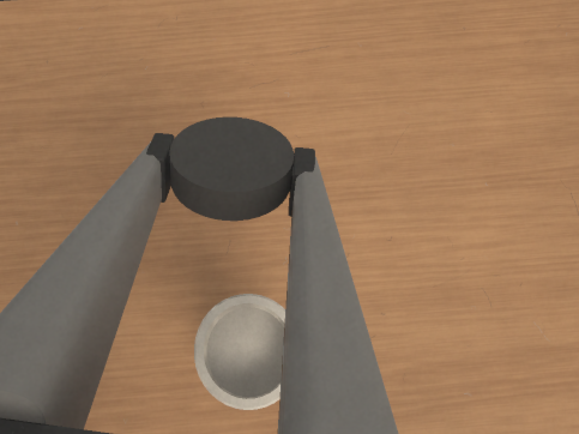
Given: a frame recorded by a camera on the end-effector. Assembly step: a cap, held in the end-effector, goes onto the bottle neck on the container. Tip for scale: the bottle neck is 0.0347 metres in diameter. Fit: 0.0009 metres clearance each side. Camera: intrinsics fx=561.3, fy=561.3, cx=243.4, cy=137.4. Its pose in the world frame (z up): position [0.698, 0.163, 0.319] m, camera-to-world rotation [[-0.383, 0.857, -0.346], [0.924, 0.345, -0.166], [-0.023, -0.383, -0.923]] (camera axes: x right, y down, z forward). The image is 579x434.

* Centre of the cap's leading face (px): (230, 179)
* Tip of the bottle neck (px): (248, 349)
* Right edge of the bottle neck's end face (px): (300, 349)
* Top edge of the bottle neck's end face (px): (247, 295)
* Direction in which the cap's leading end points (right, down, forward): [-0.04, 0.81, 0.58]
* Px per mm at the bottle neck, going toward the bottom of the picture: 3.4

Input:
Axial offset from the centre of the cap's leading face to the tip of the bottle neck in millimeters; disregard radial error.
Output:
Can't tell exactly when looking along the axis: roughly 0 to 16 mm. A look from the side would settle it.
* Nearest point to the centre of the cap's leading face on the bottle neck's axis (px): (247, 348)
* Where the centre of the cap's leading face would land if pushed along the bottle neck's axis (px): (232, 189)
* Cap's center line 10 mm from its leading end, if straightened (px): (229, 169)

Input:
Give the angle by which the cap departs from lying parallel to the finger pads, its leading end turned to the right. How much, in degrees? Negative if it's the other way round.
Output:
0

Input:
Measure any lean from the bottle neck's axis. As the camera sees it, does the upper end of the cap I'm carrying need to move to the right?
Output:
No

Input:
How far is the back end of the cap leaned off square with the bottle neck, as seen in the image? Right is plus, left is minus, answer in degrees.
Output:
4°

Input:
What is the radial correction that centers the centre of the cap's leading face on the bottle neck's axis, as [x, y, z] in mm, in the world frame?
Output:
[47.1, 25.4, 0.0]

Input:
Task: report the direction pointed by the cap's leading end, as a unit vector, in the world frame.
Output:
[0.51, 0.14, -0.85]

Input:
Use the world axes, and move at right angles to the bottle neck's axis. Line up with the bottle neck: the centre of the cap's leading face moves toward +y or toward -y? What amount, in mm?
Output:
+y, 25.4 mm

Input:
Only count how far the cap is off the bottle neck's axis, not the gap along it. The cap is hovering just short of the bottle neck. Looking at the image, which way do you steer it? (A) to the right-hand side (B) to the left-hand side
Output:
A

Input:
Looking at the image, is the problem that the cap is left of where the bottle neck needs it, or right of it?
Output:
It's left of it.

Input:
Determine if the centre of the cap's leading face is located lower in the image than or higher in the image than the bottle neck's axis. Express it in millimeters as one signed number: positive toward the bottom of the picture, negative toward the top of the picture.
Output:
-53.2

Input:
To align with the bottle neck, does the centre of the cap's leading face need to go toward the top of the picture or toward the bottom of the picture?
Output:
Down

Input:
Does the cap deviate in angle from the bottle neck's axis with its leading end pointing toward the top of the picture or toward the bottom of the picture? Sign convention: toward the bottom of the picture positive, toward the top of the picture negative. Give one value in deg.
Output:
32
